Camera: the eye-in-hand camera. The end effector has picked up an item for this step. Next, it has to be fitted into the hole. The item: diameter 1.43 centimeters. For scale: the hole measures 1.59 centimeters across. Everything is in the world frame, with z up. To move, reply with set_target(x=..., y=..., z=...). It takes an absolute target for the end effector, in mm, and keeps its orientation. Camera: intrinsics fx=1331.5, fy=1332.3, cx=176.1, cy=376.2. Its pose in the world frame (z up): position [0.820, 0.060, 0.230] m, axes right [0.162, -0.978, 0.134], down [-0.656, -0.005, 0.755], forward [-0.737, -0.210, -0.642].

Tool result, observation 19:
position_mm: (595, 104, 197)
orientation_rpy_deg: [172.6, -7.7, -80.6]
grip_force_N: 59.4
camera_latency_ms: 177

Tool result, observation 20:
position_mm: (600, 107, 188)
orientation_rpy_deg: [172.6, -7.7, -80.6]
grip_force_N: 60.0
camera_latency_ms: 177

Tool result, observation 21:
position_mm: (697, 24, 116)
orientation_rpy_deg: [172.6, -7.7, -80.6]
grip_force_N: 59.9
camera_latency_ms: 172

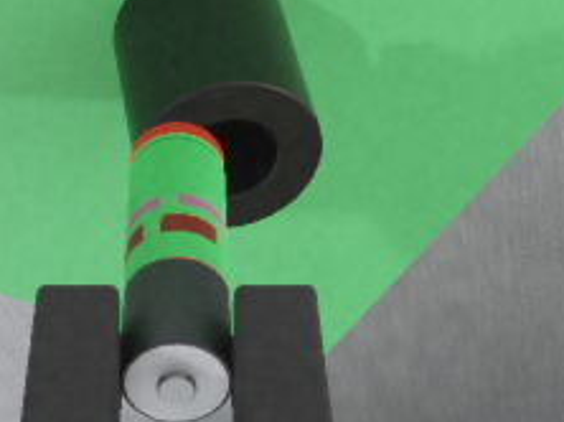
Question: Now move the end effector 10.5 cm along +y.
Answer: set_target(x=697, y=129, z=116)
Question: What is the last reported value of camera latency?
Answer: 172 ms
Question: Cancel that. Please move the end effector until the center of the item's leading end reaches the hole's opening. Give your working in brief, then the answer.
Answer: Now at (697, 24, 116)
Move by (-7, -11, -9)
x: 697 - 7 = 690
y: 24 - 11 = 13
z: 116 - 9 = 107
=> set_target(x=690, y=13, z=107)
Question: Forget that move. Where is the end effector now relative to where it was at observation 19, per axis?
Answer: (102, -80, -81)
